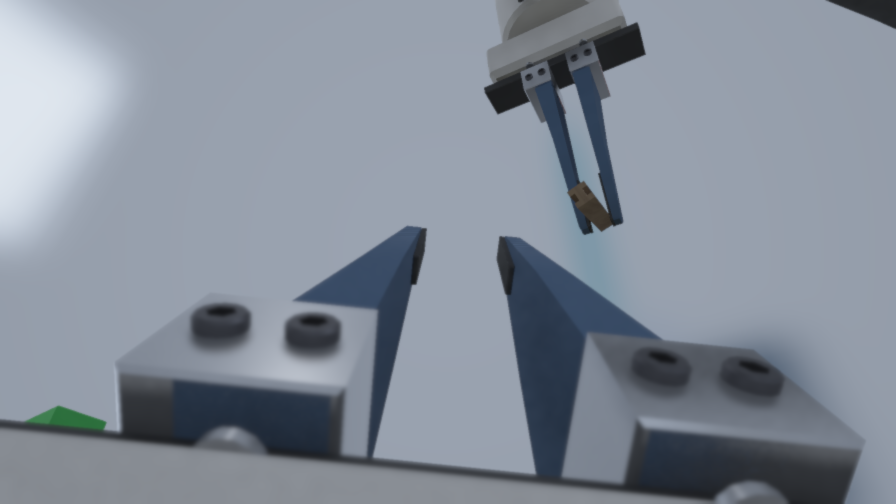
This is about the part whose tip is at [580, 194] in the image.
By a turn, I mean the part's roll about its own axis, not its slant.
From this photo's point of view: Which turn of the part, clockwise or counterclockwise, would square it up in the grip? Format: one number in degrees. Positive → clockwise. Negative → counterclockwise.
17.3

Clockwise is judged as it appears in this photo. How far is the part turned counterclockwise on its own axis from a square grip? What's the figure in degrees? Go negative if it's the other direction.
17.3

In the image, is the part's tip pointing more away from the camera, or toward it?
toward

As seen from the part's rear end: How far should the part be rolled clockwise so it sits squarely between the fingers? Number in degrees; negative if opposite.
-17.3

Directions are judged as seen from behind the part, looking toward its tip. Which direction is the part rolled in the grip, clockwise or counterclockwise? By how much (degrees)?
17.3° clockwise
